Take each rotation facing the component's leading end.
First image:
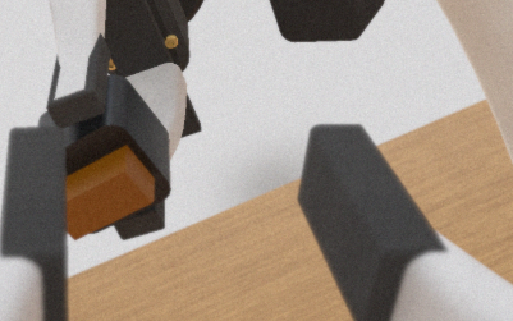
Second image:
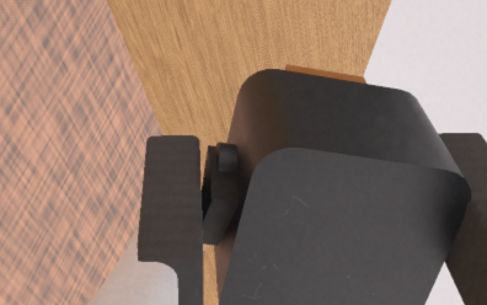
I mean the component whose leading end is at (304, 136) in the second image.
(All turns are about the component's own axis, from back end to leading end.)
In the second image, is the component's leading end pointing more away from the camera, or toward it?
Away
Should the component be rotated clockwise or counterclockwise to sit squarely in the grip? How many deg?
11° clockwise
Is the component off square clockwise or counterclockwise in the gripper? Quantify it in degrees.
11° counterclockwise
